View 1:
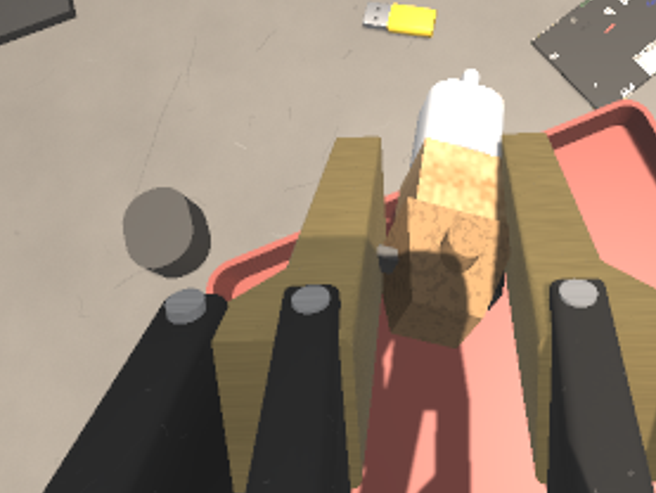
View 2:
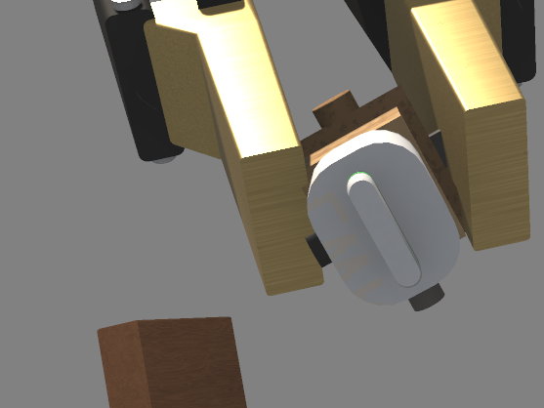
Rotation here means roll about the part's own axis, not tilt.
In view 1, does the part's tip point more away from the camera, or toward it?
Away

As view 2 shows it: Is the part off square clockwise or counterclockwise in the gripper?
Counterclockwise

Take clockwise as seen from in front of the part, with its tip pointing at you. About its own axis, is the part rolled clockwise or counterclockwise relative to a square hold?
Counterclockwise

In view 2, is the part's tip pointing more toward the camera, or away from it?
Toward
